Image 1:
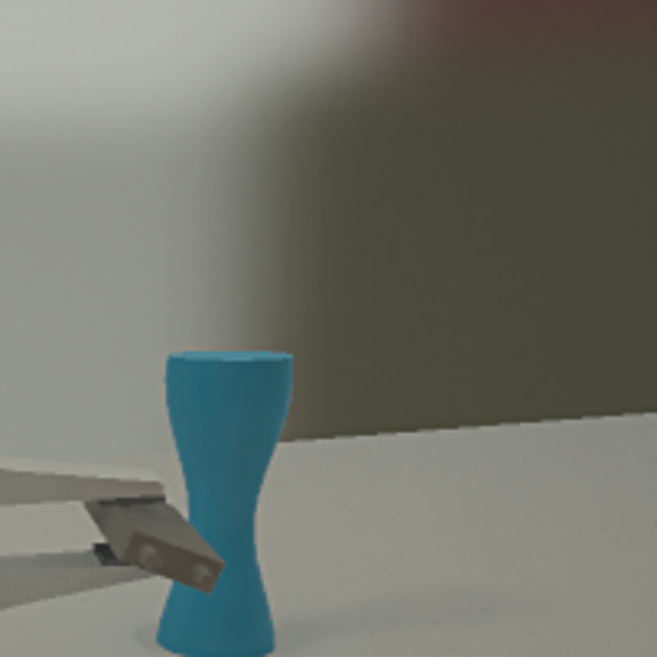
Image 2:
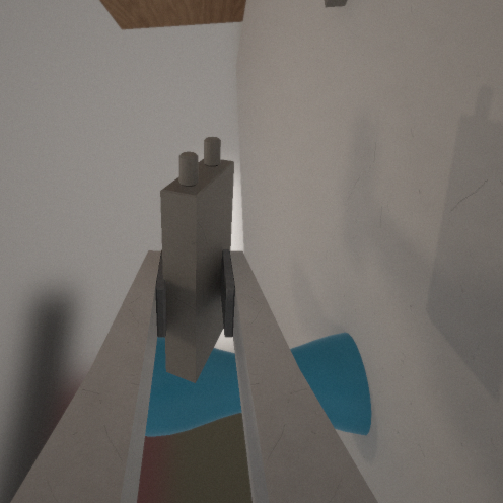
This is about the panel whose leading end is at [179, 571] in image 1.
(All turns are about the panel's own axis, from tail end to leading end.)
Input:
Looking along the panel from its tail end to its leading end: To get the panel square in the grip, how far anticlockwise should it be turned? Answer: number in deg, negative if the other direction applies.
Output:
-24
